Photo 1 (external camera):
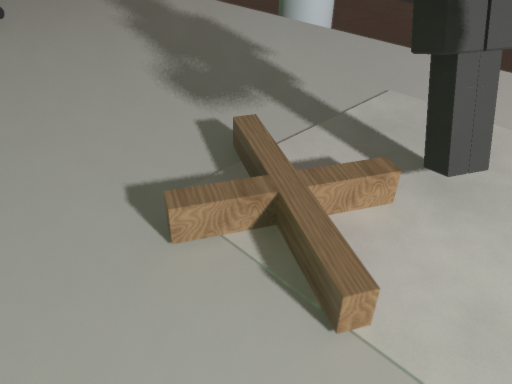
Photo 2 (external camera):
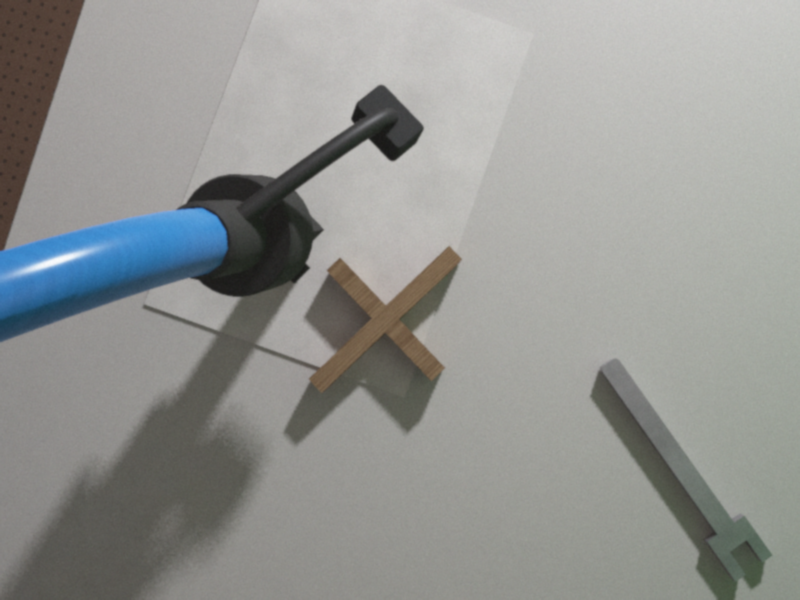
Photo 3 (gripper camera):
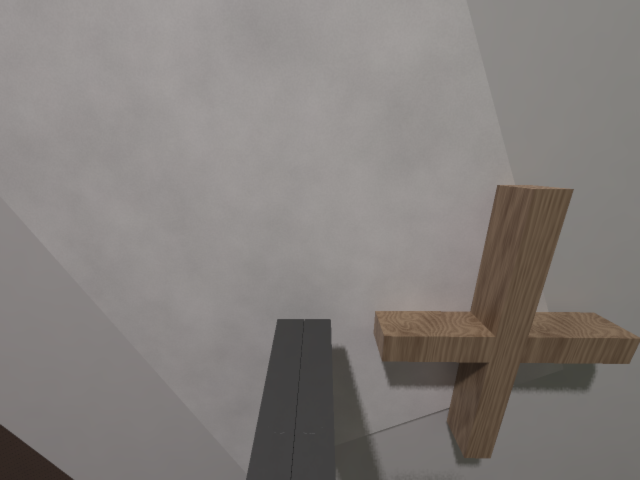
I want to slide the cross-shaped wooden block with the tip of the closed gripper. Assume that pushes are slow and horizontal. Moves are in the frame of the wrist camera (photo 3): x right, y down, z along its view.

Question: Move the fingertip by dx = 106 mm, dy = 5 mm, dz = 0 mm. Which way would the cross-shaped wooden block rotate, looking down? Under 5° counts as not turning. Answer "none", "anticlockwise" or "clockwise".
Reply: none
